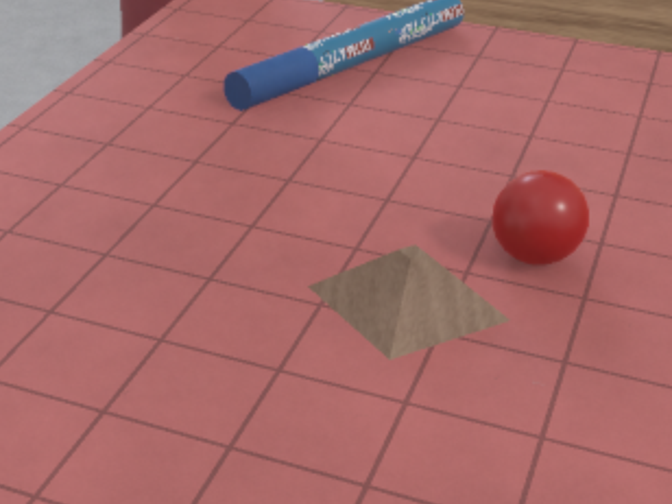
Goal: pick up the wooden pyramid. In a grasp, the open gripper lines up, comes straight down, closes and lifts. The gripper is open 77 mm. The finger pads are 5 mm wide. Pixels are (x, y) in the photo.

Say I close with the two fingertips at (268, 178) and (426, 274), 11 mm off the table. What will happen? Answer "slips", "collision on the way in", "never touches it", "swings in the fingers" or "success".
collision on the way in
